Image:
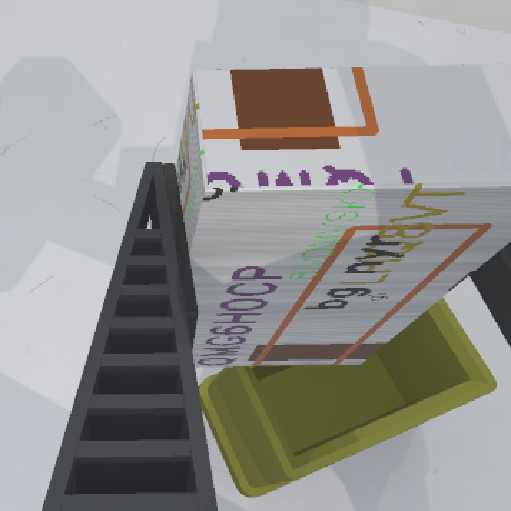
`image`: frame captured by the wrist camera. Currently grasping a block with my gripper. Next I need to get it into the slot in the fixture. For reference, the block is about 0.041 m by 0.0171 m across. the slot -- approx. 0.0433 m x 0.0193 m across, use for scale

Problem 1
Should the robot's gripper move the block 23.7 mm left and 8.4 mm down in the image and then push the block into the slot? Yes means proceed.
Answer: No. That move goes the wrong way. Swing the block's tail end 3° down in the image, pivoting on its tip. Turn it 21° counterclockwise, as seen from its tail end. Move the block 23.7 mm right and 8.4 mm down in the image. Then push it straight in.
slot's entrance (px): [364, 371]
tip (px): [254, 326]
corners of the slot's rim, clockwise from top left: [253, 365], [424, 295], [475, 377], [297, 456]
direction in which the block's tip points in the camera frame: [0.02, 0.50, 0.86]
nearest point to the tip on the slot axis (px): [372, 366]
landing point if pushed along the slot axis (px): [249, 332]
